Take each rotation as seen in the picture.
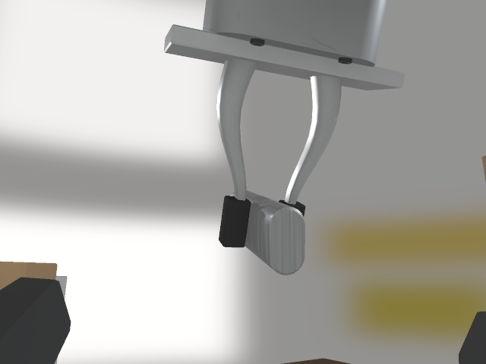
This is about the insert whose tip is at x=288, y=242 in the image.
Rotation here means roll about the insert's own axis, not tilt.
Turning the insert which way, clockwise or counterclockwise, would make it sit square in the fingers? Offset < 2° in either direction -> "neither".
clockwise
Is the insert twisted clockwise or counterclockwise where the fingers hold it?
counterclockwise
